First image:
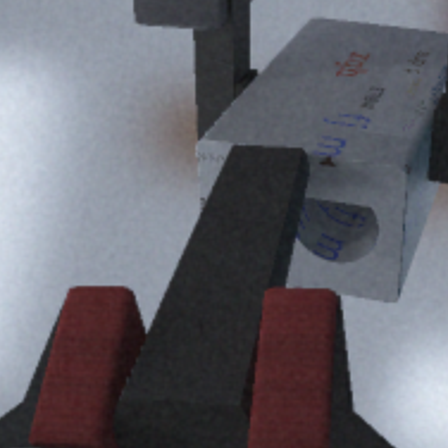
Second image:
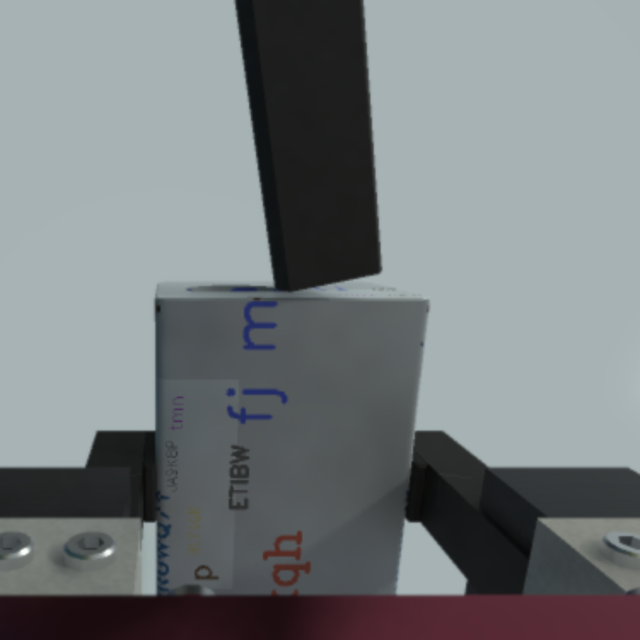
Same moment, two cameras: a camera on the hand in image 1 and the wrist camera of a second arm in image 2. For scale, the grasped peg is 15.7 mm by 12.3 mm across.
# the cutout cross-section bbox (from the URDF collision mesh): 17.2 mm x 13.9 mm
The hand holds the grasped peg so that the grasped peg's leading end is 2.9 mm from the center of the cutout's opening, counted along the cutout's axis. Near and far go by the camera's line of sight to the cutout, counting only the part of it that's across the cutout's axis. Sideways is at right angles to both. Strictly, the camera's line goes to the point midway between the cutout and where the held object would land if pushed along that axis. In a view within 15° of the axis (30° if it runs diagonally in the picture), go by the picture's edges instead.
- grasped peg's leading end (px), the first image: [267, 168]
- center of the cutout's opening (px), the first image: [335, 225]
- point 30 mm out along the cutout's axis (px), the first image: [288, 317]
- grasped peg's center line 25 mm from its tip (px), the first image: [248, 224]
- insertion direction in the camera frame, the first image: [0.22, -0.59, 0.77]
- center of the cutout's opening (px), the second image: [235, 289]
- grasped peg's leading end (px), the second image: [326, 276]
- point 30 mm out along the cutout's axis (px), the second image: [241, 95]
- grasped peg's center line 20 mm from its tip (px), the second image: [312, 134]
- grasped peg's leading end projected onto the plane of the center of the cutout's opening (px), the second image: [325, 296]
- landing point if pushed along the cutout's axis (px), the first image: [272, 161]

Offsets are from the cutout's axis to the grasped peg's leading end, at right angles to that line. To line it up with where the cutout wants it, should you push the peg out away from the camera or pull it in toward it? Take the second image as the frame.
Push out

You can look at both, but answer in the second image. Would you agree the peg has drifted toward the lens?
Yes

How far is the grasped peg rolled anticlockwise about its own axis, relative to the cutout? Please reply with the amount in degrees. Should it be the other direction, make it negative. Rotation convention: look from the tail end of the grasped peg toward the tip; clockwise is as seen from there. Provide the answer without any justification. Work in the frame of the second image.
0

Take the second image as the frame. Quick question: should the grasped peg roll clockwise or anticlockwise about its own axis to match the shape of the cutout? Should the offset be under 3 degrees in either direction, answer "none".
none

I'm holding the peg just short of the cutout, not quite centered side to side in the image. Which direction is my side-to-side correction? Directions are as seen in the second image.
Leftward.

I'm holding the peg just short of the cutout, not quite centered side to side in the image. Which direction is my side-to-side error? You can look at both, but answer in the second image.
Rightward.

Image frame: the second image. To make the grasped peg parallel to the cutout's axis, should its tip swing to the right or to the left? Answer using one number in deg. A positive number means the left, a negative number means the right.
10

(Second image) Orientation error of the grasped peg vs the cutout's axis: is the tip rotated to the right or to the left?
right

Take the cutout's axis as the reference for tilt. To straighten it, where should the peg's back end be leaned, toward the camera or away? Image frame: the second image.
It should be leaned away from the camera.

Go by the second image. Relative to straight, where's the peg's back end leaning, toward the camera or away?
It's leaning toward the camera.

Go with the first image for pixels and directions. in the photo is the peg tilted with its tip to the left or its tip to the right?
left

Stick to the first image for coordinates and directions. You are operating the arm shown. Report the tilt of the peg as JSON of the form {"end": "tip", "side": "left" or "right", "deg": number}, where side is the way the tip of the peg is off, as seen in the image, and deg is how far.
{"end": "tip", "side": "left", "deg": 7}

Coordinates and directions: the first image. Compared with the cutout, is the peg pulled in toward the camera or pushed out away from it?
Pulled in

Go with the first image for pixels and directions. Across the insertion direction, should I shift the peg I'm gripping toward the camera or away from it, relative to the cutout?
I should shift it away from the camera.
